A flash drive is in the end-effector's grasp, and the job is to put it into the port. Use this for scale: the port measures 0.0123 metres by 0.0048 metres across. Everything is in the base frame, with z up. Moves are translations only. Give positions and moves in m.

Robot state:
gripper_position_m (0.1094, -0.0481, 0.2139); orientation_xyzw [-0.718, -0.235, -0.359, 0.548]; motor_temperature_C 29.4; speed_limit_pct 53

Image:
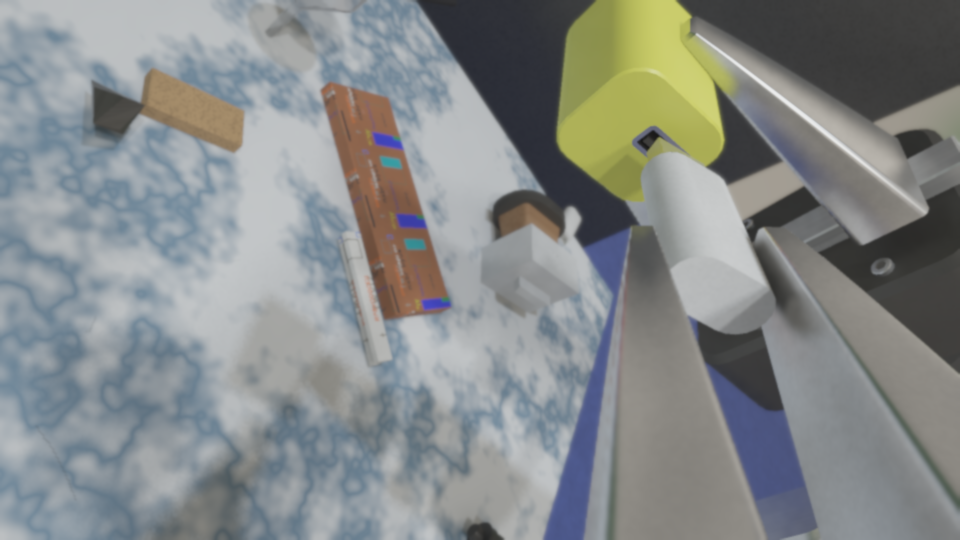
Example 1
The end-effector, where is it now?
(0.1094, -0.0481, 0.2139)
